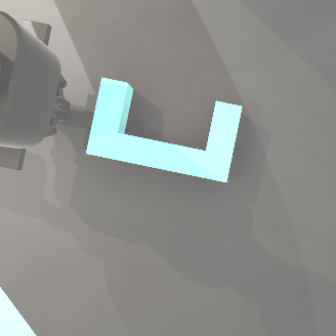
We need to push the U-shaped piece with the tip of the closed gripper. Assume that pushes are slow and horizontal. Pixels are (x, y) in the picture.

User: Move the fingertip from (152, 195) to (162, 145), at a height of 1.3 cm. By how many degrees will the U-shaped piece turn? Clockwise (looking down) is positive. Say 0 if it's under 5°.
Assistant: 0
